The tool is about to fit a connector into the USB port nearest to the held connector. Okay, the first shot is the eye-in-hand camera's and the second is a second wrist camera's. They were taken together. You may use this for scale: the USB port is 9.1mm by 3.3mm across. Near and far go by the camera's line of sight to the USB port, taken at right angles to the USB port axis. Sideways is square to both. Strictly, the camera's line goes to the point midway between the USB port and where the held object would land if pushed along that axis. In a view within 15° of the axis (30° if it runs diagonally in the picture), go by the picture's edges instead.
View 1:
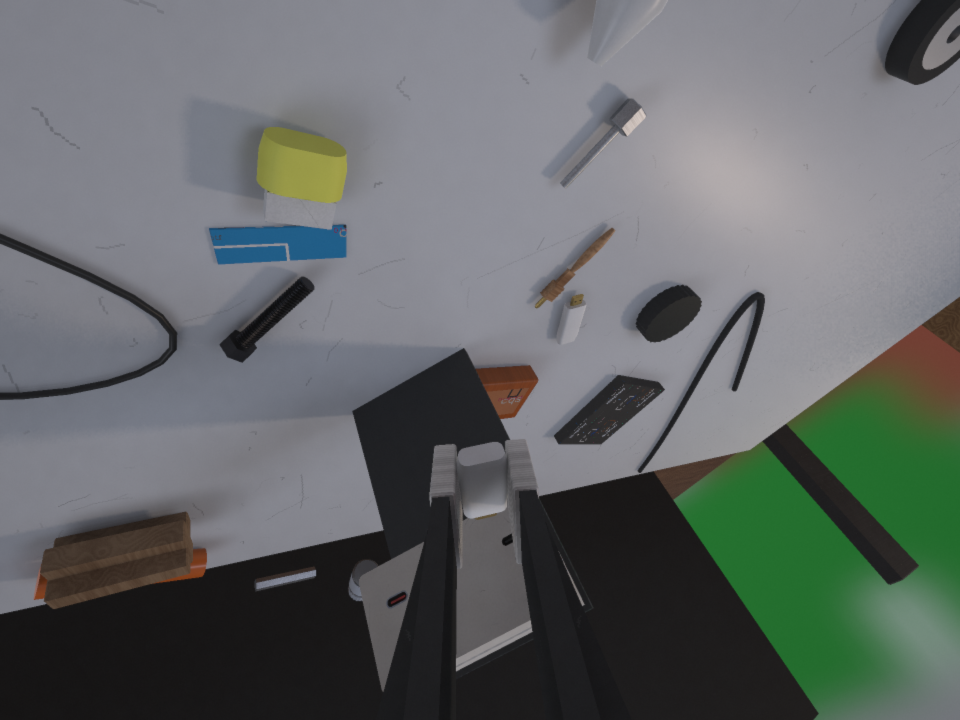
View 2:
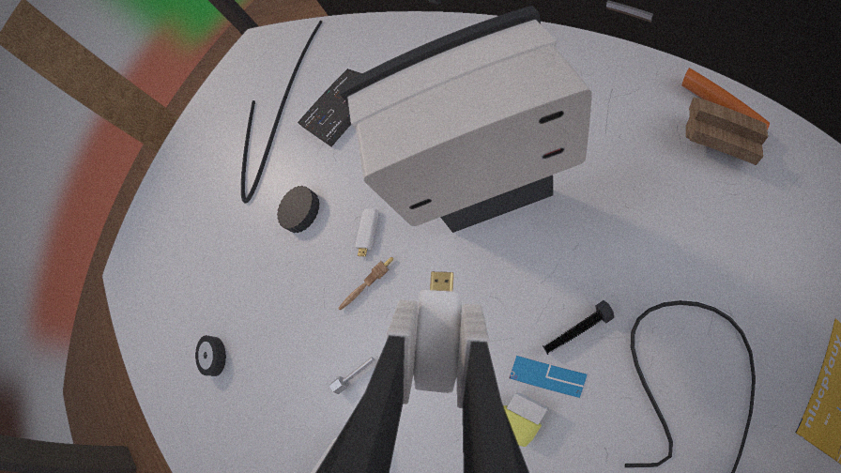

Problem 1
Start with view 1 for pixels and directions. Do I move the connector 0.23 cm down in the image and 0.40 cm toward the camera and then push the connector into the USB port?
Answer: Not yet. Swing the connector's tail end 18.7° down in the image and 7.9° away from the camera, pivoting on its tip. Twist it 8.6° counterclockwise, as seen from its tail end. Then make that move, and push it straight in.
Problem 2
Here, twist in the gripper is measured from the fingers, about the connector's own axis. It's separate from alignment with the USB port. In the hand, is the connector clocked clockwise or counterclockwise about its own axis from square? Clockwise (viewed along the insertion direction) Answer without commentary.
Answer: counterclockwise
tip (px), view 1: [485, 514]
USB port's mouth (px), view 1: [512, 538]
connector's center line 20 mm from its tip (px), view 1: [483, 489]
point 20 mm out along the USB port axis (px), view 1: [497, 529]
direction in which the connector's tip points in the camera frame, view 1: [0.04, 0.67, 0.74]
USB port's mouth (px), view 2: [420, 204]
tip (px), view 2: [442, 272]
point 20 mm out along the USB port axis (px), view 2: [432, 251]
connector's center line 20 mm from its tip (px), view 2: [438, 328]
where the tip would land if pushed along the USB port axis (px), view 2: [425, 208]
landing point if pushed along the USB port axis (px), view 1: [506, 527]
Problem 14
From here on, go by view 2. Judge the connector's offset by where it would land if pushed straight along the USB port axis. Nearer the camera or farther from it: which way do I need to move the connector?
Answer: Nearer the camera.
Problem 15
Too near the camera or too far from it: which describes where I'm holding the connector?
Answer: Too far from it.
